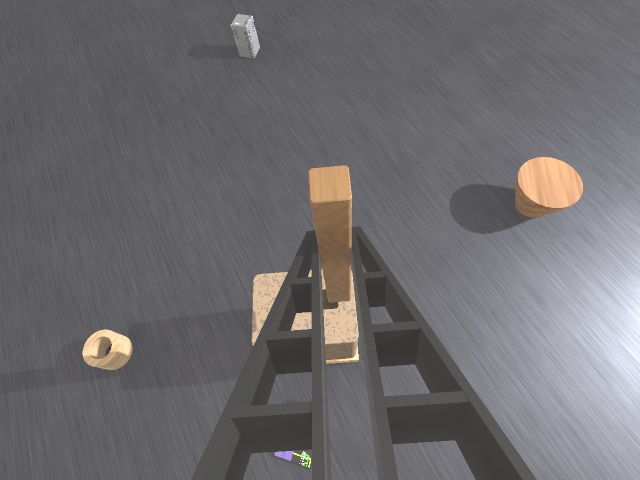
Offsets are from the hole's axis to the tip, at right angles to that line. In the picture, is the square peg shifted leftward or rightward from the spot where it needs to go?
It's shifted rightward.

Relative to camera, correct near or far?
Far

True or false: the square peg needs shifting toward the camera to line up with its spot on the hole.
False
